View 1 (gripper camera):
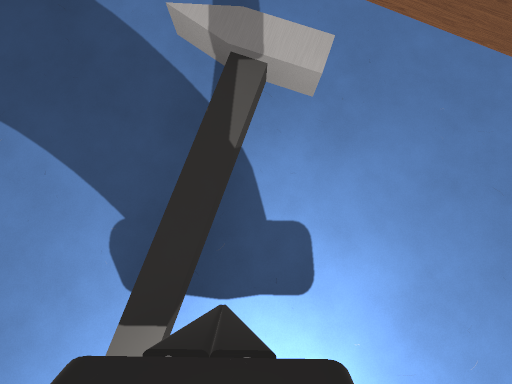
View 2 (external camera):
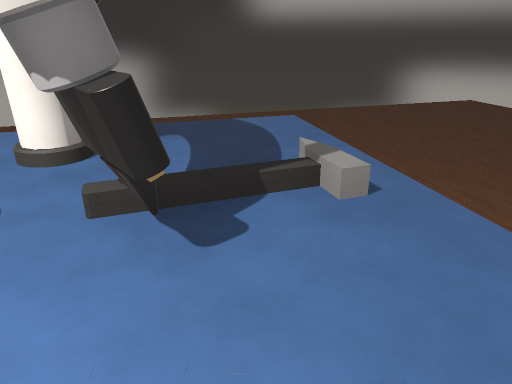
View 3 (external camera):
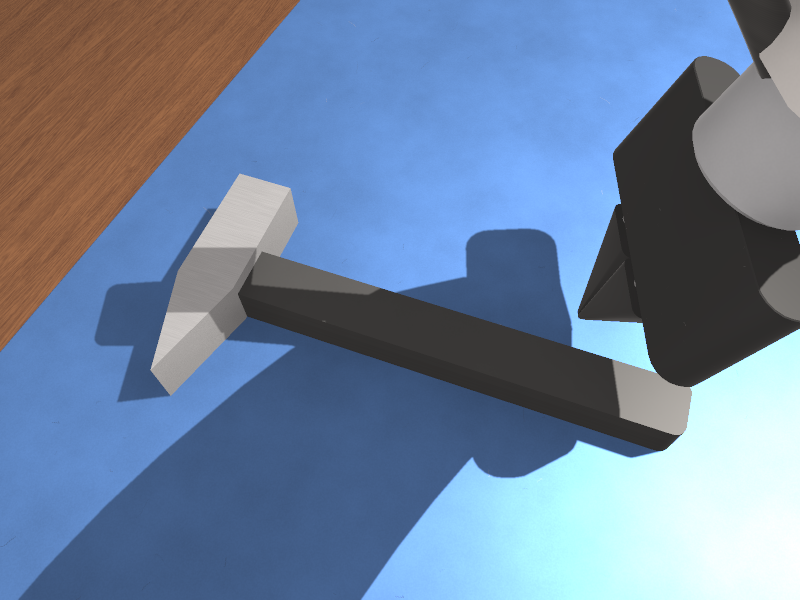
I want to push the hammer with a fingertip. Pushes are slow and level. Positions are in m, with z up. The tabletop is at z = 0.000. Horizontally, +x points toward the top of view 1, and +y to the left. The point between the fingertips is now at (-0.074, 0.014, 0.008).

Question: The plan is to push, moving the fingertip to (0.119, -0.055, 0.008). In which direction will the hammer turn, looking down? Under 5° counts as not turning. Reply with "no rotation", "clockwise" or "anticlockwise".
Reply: anticlockwise

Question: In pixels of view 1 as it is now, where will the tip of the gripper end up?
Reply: (317, 41)

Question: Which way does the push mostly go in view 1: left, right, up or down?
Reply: up

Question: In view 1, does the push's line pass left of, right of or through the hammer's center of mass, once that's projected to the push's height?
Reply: Right of it
